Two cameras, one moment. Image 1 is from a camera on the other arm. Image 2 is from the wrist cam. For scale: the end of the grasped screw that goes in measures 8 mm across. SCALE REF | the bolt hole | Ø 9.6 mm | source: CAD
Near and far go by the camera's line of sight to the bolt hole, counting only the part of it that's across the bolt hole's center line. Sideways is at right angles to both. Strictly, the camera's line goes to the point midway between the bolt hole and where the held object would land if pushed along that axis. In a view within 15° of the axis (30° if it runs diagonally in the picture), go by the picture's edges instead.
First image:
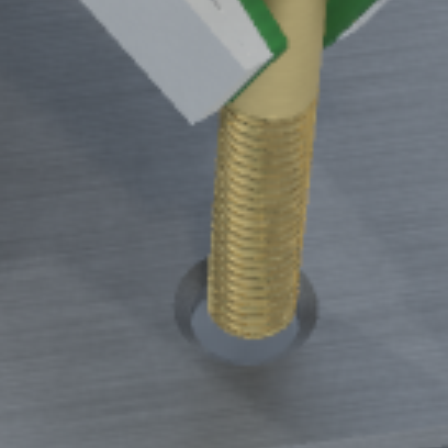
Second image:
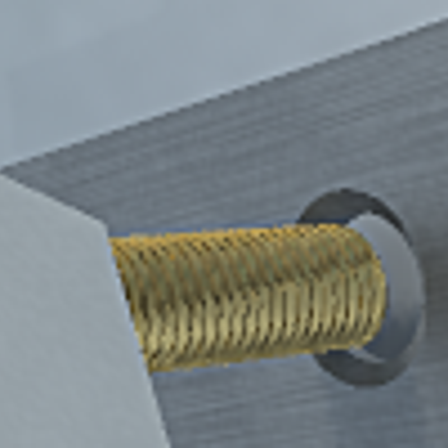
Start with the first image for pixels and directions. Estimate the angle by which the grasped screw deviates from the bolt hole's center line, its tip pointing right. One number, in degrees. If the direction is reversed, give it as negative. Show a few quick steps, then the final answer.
Tip at (251, 305)
30 mm back along its center line: (271, 73)
If it were straight, that would be at (263, 84)
The difference has a component of 7.1 px right
At about 12.46 px/mm, that's 7.1 / 12.46 = 0.6 mm
Its back end leans asin(0.6 / 30) = 1° that way, so its tip points left
So: -1
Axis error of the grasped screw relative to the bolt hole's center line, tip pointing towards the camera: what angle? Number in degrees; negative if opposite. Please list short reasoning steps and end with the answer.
If it were straight, the grasped screw would be seen about 36° from end-on
It's seen about 39° from end-on
Its back end leans 39 - 36 = 3° farther from the camera, so its tip points closer to the camera
So: +3
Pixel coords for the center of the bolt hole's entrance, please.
(245, 306)
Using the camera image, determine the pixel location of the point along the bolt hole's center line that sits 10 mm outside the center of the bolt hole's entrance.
(249, 236)
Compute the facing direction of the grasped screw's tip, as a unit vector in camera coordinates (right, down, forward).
[-0.03, 0.59, 0.81]
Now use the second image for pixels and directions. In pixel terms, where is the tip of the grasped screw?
(345, 284)
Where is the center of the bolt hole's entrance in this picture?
(353, 286)
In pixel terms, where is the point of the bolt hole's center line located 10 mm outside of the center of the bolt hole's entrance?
(260, 288)
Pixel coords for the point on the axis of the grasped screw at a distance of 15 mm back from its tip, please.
(199, 298)
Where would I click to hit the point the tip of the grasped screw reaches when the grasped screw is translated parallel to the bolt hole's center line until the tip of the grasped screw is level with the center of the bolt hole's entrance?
(348, 284)
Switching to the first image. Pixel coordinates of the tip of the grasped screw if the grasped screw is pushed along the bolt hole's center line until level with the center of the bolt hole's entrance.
(251, 307)
